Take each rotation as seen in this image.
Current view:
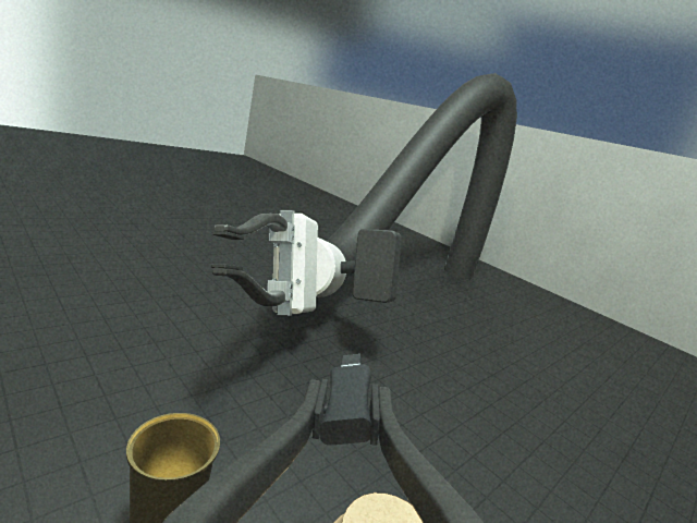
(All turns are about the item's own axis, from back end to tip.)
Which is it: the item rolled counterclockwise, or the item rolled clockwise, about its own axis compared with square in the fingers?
counterclockwise
